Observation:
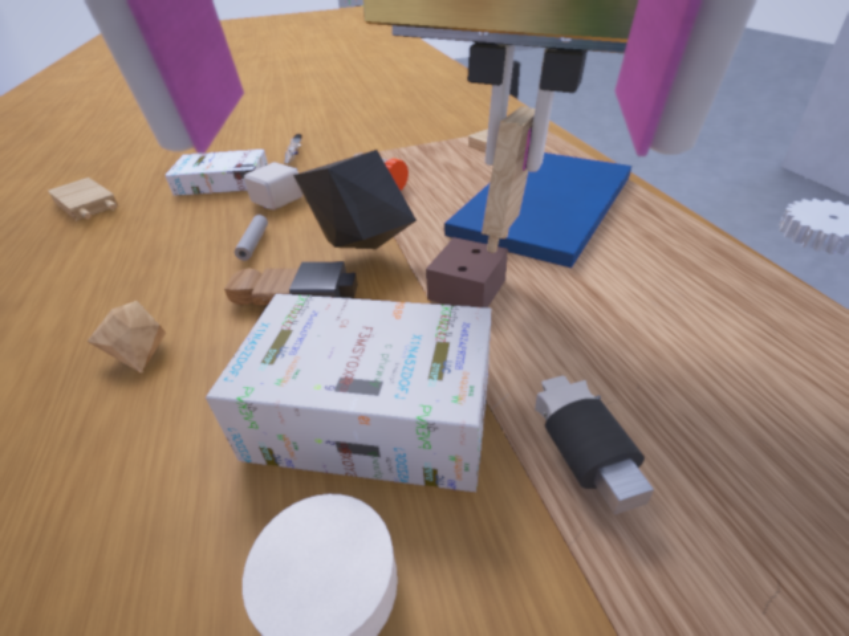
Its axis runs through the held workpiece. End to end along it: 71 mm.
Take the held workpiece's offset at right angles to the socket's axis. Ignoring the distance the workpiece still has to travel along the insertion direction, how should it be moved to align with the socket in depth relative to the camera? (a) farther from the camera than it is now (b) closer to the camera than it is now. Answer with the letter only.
b
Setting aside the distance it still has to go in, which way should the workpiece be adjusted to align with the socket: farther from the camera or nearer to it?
Nearer
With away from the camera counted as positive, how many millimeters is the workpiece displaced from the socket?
6 mm
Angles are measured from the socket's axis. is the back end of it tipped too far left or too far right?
right
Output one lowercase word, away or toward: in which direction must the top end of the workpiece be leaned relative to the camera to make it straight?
toward
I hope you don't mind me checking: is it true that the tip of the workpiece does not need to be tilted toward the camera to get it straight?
Yes
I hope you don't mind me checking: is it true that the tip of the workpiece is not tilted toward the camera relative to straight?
No
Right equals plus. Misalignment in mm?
16 mm
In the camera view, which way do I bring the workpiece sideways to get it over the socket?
To the left
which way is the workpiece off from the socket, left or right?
right
